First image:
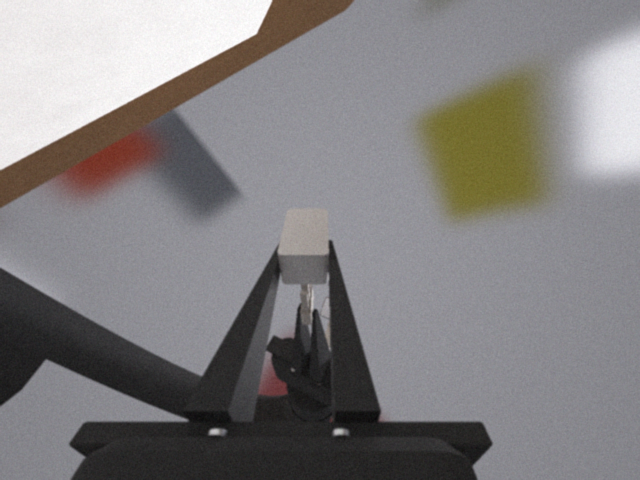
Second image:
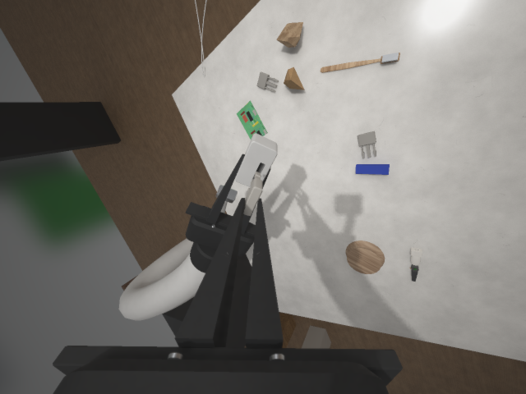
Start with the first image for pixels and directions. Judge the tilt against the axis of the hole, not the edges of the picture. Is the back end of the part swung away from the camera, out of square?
Yes
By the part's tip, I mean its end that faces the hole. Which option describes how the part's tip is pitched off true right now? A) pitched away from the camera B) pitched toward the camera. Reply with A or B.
B
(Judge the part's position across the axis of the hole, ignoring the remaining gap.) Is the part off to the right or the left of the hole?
It's off to the right.
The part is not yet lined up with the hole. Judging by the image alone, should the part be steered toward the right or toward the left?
Toward the left
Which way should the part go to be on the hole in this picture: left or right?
left
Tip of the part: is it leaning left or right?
Left.
